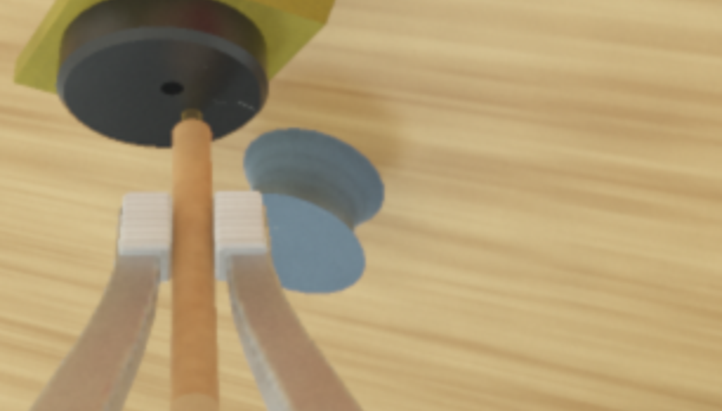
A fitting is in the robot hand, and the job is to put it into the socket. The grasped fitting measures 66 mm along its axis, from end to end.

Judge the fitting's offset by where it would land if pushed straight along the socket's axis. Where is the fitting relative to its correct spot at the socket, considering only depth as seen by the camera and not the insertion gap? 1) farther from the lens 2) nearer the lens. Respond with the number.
1
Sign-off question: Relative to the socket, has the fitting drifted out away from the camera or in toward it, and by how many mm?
Out away from the camera, 8.2 mm
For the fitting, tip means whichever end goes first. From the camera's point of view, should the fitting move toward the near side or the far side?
Toward the near side.
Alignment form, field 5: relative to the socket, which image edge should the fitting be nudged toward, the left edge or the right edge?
Left edge
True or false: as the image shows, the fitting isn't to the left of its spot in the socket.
True
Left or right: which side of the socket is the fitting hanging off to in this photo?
right
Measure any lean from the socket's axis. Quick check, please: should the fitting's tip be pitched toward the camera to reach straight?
Yes
